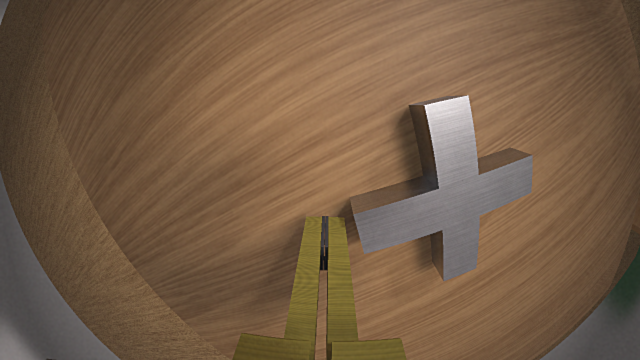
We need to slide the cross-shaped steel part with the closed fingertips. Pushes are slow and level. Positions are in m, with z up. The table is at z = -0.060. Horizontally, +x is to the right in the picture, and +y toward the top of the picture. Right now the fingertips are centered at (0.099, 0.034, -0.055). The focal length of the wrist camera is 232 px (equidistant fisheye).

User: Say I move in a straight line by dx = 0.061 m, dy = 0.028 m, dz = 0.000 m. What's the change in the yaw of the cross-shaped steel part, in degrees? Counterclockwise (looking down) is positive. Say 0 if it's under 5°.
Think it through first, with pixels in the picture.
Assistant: The push goes from (324, 227) to (426, 184).
In the picture, it goes mostly right.
The center of mass is at (451, 195). Projected to the push's height, it's at (447, 191).
The push's line passes above the center of mass.
Pushing right, above the center of mass, turns it clockwise.
Answer: -16
